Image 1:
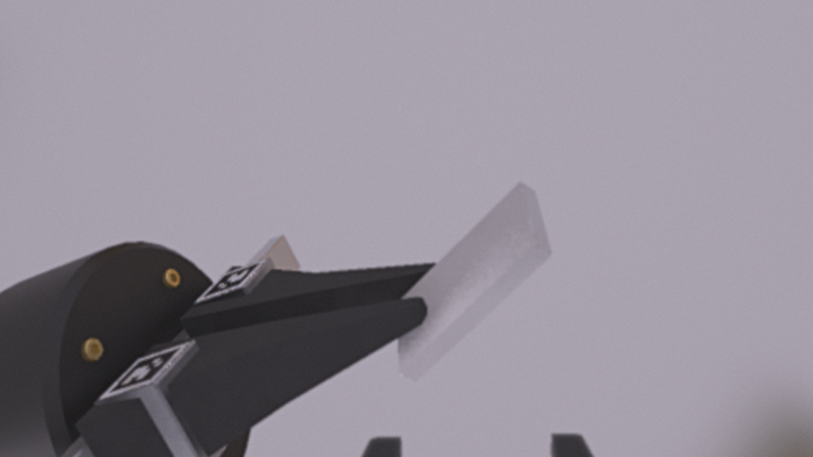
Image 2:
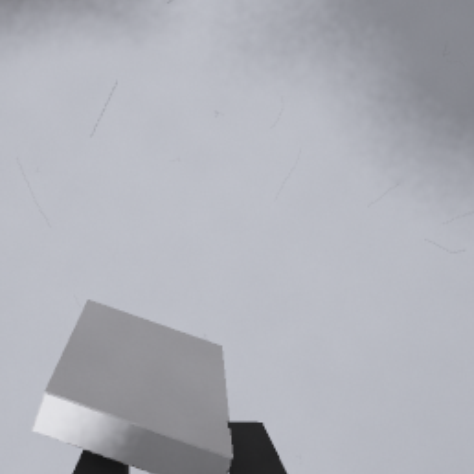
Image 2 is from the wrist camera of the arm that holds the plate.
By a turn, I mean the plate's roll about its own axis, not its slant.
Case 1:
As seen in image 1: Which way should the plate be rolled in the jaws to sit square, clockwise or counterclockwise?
clockwise
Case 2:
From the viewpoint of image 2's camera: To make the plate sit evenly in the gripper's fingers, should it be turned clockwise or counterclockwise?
counterclockwise
